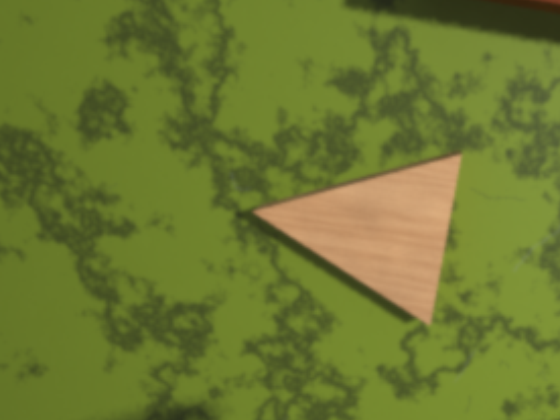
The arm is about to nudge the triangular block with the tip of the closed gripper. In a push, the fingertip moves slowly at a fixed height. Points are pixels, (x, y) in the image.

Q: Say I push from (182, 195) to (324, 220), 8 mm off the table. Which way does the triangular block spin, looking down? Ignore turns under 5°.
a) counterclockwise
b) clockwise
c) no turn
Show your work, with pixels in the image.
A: In the image, it goes mostly right.
The center of mass is at (383, 230).
The push's line passes through the center of mass.
Pushing right, through the center of mass, slides it with almost no turn.
Answer: c
